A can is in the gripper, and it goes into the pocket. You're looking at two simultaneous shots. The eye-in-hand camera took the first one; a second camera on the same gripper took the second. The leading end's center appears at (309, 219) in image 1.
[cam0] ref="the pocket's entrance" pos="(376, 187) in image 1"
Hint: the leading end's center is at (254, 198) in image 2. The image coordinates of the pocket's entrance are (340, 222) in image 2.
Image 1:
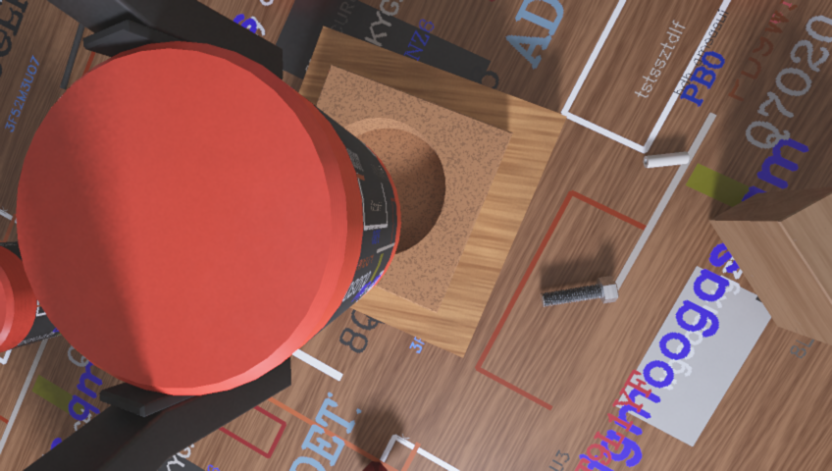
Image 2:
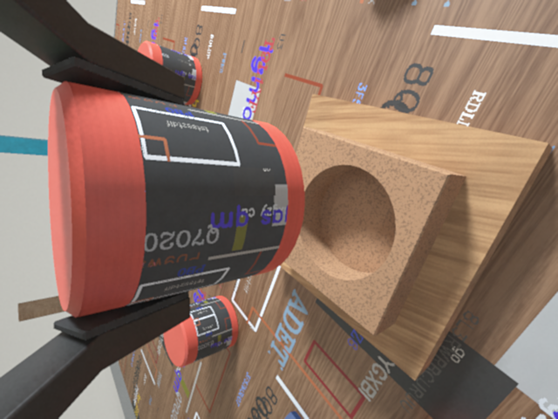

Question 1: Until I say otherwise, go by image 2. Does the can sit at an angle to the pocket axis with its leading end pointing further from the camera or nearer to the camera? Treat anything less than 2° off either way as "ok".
ok
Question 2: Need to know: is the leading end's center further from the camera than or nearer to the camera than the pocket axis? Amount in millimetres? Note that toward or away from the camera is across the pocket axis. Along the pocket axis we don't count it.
nearer, 7.7 mm
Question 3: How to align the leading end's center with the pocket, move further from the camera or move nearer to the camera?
further
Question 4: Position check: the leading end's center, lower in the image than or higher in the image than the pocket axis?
higher
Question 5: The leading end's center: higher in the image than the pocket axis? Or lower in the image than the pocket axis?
higher
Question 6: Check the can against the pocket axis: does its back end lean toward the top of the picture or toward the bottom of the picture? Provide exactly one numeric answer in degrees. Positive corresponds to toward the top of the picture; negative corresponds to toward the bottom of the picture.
0
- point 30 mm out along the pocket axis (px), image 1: (360, 182)
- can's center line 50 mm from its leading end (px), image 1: (217, 220)
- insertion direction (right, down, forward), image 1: [0.13, -0.04, 0.99]
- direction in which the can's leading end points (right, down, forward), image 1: [0.11, -0.04, 0.99]
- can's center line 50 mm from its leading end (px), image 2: (117, 200)
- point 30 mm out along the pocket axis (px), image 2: (305, 226)
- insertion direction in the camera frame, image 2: [0.73, -0.04, 0.68]
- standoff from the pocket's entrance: 68.0 mm
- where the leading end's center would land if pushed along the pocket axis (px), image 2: (349, 197)
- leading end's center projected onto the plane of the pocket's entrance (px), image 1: (363, 218)
